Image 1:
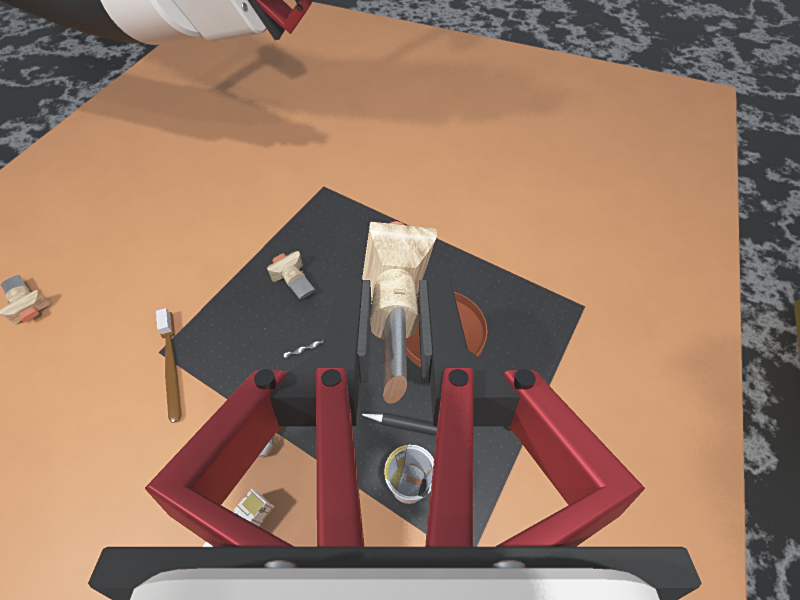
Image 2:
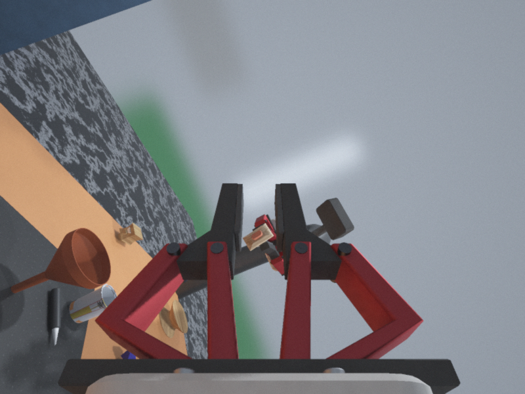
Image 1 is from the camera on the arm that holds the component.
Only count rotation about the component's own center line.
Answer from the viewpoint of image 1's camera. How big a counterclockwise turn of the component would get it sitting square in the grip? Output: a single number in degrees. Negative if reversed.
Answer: 9
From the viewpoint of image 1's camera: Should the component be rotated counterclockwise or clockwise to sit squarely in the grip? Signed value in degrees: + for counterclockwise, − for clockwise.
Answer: 9
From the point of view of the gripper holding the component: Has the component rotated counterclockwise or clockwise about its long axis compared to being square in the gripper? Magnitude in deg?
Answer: clockwise, 9°
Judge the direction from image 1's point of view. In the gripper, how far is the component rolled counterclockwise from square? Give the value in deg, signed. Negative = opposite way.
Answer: -9
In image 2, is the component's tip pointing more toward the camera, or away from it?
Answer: toward
